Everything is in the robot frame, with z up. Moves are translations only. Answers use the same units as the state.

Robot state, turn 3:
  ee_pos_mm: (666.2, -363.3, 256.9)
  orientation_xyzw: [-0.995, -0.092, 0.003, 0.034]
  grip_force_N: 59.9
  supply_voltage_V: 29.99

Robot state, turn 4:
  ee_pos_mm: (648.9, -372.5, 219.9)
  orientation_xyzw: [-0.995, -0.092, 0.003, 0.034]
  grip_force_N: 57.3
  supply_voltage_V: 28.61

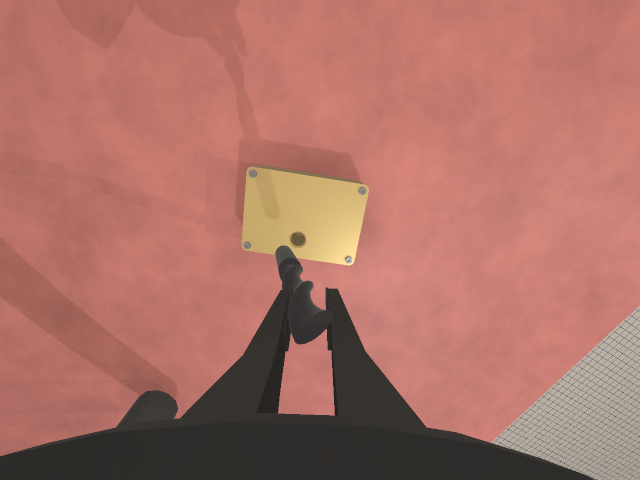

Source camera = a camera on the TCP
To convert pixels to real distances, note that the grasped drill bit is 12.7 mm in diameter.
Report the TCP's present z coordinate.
219.9
